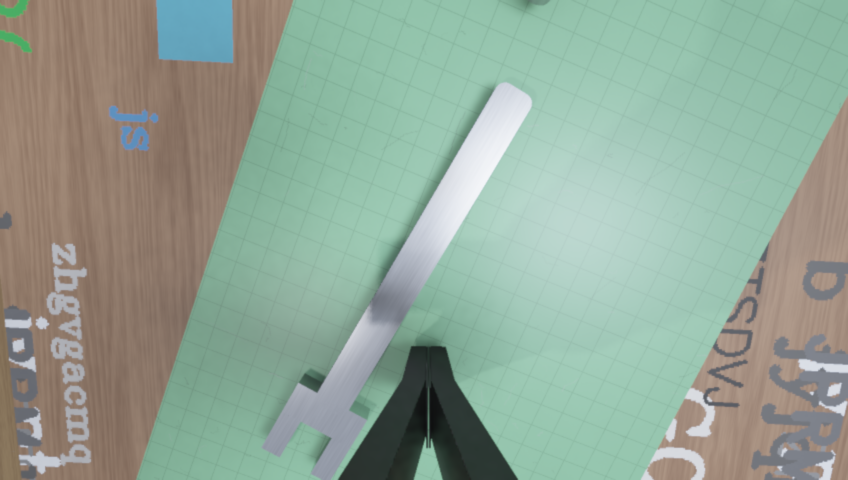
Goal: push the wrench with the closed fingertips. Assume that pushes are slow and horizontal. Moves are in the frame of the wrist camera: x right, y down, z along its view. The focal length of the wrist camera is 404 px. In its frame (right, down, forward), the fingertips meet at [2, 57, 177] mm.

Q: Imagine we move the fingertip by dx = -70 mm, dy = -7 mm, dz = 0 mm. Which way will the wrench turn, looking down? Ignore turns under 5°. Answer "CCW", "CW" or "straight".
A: CW

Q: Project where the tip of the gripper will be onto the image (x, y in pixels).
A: [268, 354]

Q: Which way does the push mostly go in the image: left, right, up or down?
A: left

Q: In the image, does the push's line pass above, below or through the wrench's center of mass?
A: Below it
